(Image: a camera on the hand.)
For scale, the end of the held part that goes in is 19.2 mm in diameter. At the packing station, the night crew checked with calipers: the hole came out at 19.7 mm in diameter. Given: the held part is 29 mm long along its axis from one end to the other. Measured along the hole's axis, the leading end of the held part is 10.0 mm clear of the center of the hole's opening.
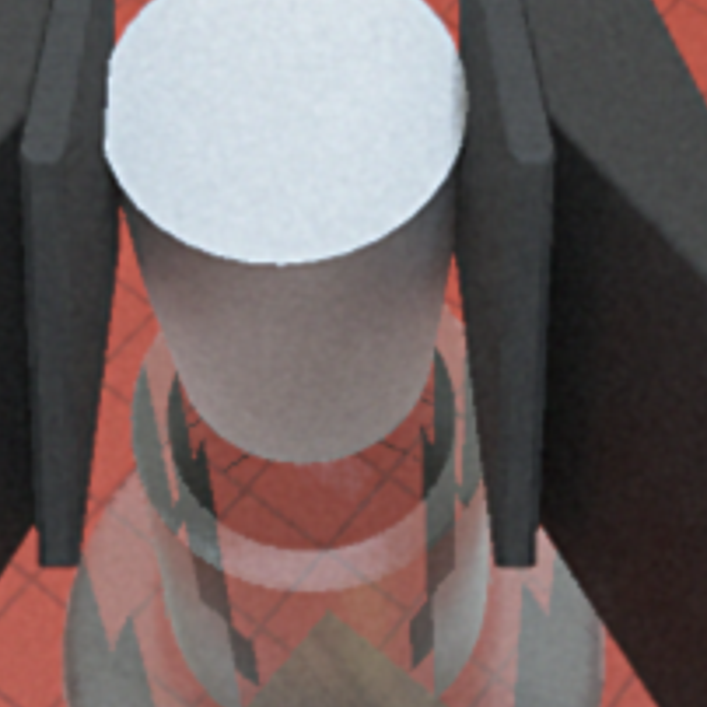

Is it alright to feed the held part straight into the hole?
Yes. It's lined up and straight, so slide it straight in.
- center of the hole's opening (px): (311, 411)
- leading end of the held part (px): (304, 341)
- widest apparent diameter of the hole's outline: 289 px
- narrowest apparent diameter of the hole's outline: 268 px
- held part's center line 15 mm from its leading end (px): (294, 224)
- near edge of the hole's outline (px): (323, 550)
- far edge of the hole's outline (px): (299, 281)
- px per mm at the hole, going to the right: 14.8
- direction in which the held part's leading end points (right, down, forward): [0.05, 0.64, 0.77]
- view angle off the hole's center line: 26°
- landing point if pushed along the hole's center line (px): (311, 410)
